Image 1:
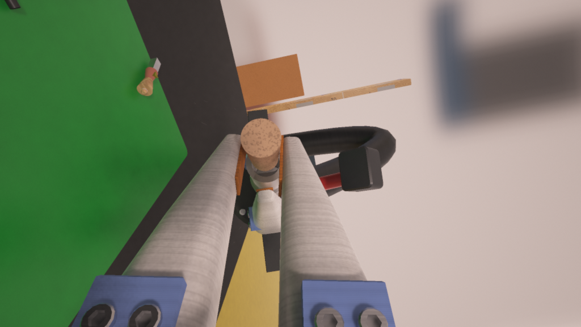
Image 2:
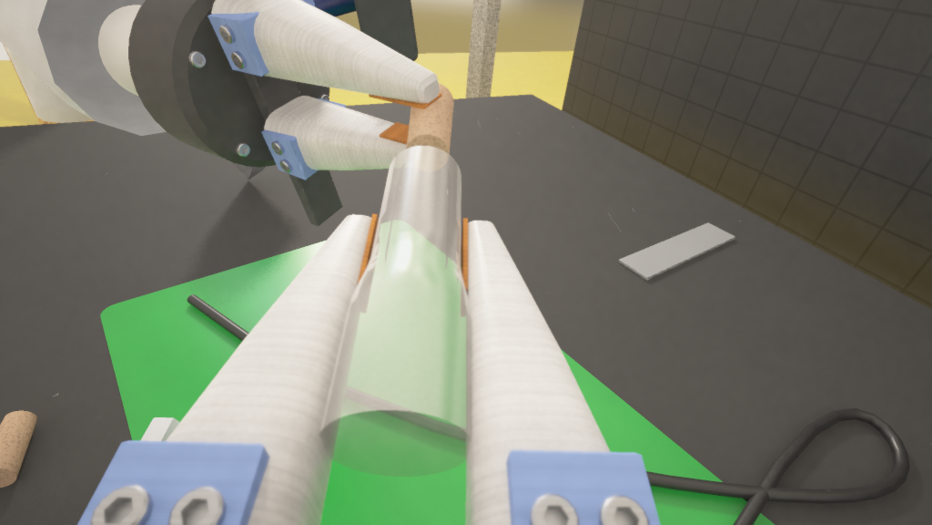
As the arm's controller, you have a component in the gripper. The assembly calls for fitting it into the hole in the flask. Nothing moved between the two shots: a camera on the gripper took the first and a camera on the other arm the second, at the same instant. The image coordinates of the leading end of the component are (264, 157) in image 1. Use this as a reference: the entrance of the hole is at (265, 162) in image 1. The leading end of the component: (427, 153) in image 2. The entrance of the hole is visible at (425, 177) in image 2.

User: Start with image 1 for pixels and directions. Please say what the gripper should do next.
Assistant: It's lined up and straight, so guide it straight in.
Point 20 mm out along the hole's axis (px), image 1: (263, 153)
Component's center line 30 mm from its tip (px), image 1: (261, 138)
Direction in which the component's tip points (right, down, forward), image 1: [-0.05, 0.19, 0.98]
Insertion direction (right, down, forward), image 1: [-0.05, 0.19, 0.98]
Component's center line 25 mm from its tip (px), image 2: (432, 111)
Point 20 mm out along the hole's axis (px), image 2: (429, 138)
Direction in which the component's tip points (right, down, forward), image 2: [0.00, 0.70, -0.71]
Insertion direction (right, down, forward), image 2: [0.00, 0.70, -0.71]
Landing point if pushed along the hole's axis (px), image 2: (425, 177)
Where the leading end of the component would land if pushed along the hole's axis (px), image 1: (265, 162)
